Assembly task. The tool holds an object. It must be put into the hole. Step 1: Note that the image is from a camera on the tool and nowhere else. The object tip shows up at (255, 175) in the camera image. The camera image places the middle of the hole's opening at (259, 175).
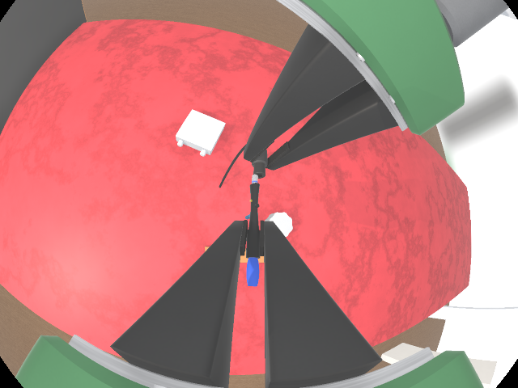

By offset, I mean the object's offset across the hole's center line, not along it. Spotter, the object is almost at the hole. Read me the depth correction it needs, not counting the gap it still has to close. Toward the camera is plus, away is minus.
-2.5 mm
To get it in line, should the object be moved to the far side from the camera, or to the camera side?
To the far side from the camera, 2.5 mm.
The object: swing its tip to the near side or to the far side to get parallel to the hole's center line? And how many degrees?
0.0°
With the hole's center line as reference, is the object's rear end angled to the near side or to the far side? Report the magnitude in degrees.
0.0°
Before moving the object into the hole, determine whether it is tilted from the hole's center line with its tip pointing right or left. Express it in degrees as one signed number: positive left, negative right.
0.0
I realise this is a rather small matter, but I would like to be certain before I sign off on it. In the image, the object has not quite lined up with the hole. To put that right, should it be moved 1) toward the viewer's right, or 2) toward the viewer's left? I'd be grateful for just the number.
1
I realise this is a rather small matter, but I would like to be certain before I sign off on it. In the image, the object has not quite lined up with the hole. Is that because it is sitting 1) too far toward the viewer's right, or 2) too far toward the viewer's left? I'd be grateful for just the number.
2
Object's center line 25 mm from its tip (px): (254, 207)
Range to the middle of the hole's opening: 14.4 cm
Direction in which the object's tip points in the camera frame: [0.01, -0.89, 0.46]
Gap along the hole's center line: 1.7 mm
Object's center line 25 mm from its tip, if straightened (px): (254, 207)
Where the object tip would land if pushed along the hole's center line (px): (255, 173)
